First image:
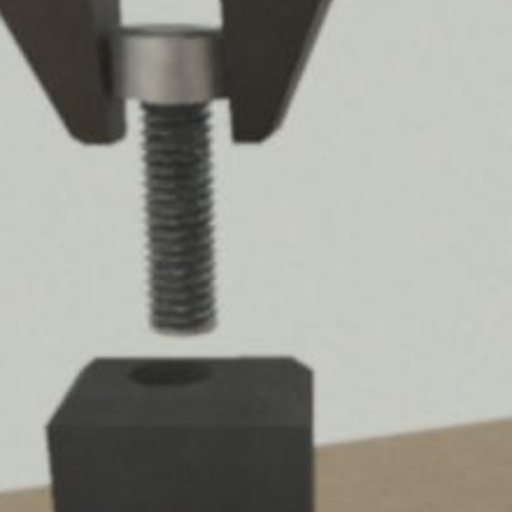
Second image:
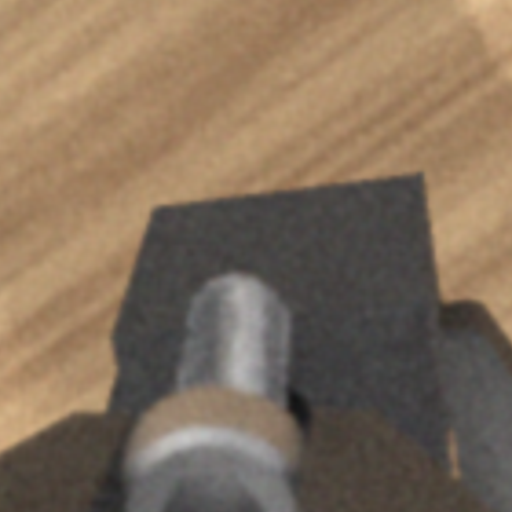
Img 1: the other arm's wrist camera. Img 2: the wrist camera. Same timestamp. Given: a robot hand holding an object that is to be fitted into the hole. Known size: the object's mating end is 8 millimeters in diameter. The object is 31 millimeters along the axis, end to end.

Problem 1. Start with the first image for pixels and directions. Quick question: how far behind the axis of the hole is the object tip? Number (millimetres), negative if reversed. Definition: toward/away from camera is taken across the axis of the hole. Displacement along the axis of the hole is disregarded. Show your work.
The first image: tip at [182, 327], hole at [170, 373]
The second image: tip at [239, 320], hole at [260, 425]
Let g be the gap along the axis, d the offset away from the first image's camera, and s the offset to the right in the first image
s ≈ 1.6 mm
In the first image it looks 4.9 mm out along the axis: 0.96 g + 0.29 d = 4.9
In the second image it looks -7.8 mm out along the axis: 0.46 g - 0.8 d - 0.37 s = -7.8
Solving: g = 2.0 mm, d = 10.2 mm
Final answer: 10.2
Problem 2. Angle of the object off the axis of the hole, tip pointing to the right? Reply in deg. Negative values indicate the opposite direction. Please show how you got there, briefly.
Tip at [182, 327]
30 mm back along its center line: [173, 33]
If it were straight, that would be at [167, 33]
The difference has a component of 6.5 px to the right
At about 10.14 px/mm, that's 6.5 / 10.14 = 0.6 mm
Its rear end leans asin(0.6 / 30) = 1° that way, so its tip points to the left
Final answer: -1
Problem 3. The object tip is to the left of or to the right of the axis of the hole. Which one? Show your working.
Tip at [182, 327], hole at [170, 373]
Gap along the axis ≈ 2.0 mm
Pushed straight in, it lands at [183, 345]
Its miss has a component of 14.8 px to the right
Scale that way ≈ 9.51 px/mm
Offset = 14.8 / 9.51 = 1.6 mm
Final answer: Right
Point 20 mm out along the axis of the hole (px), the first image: [158, 173]
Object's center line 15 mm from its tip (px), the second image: [227, 407]
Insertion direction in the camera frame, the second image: [0.01, -0.44, 0.90]
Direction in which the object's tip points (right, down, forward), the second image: [-0.01, -0.44, 0.90]
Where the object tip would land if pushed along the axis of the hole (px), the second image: [241, 309]
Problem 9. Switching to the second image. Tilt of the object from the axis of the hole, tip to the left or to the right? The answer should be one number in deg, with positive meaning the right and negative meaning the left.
-1
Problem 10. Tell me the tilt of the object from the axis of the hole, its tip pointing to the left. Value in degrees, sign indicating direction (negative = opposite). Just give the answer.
1
